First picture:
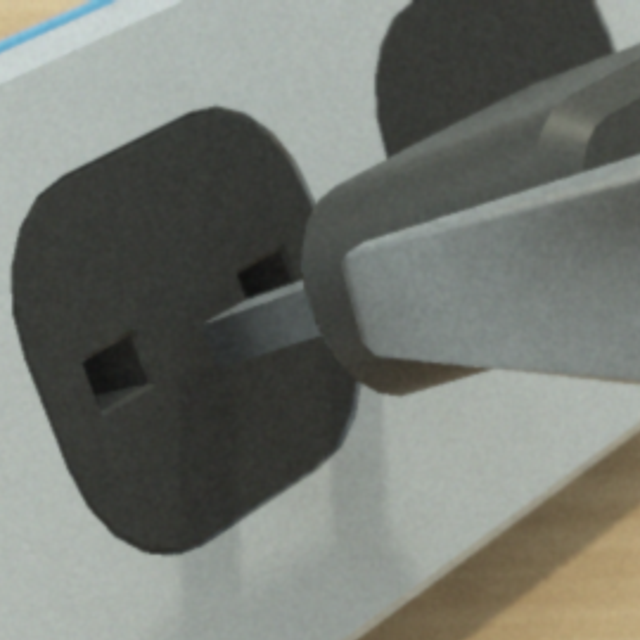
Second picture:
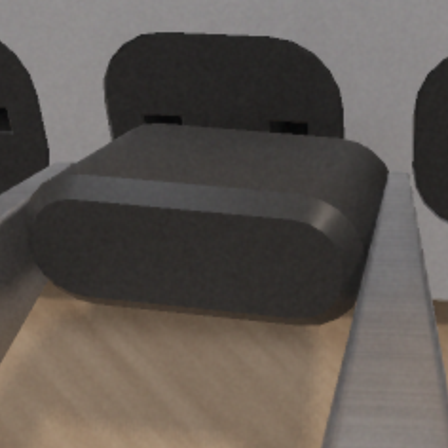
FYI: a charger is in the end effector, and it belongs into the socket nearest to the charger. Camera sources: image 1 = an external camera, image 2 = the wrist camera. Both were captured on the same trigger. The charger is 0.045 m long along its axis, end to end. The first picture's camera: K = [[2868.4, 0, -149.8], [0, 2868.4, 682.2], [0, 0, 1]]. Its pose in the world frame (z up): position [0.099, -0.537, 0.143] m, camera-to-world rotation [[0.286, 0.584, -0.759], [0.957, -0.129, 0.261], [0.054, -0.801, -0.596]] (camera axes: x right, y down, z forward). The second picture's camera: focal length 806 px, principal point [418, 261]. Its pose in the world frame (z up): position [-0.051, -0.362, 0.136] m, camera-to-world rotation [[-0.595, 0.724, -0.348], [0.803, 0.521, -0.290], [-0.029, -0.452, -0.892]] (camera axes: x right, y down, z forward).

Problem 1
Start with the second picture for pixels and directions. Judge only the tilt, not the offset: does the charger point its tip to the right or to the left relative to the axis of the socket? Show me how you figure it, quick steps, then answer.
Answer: Tip at [287, 150]
30 mm back along its center line: [226, 214]
If it were straight, that would be at [237, 230]
The difference has a component of 9.0 px to the left
At about 7.16 px/mm, that's 9.0 / 7.16 = 1.3 mm
Its back end leans asin(1.3 / 30) = 2° that way, so its tip points to the right
Final answer: right
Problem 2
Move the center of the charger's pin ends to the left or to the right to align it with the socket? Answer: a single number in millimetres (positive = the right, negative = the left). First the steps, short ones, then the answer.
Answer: Tip at [287, 150], socket at [225, 131]
Gap along the axis ≈ 3.1 mm
Pushed straight in, it lands at [291, 144]
Its miss has a component of 64.7 px to the right
Scale that way ≈ 5.67 px/mm
Offset = 64.7 / 5.67 = 11.4 mm
Final answer: -11.4
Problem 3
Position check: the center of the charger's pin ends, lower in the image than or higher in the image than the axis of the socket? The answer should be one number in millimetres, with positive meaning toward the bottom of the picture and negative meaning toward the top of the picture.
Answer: 1.9
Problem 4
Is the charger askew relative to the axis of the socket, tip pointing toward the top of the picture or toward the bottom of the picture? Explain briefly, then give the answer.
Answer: Tip at [287, 150]
30 mm back along its center line: [226, 214]
If it were straight, that would be at [237, 230]
The difference has a component of 14.5 px toward the top of the picture
At about 6.61 px/mm, that's 14.5 / 6.61 = 2.2 mm
Its back end leans asin(2.2 / 30) = 4° that way, so its tip points toward the bottom of the picture
Final answer: down
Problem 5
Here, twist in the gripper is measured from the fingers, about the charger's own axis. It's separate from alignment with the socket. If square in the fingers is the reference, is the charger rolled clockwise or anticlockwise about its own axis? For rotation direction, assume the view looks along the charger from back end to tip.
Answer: clockwise
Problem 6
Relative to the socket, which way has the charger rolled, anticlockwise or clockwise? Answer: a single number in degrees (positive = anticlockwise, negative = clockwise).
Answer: -1
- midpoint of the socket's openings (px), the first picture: [196, 326]
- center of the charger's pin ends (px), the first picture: [306, 293]
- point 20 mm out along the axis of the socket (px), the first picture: [381, 279]
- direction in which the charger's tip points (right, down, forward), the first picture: [-0.59, 0.14, 0.79]
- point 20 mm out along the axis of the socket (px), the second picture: [186, 176]
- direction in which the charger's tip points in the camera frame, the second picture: [0.13, -0.42, 0.90]
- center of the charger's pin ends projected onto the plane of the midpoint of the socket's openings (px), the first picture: [279, 300]
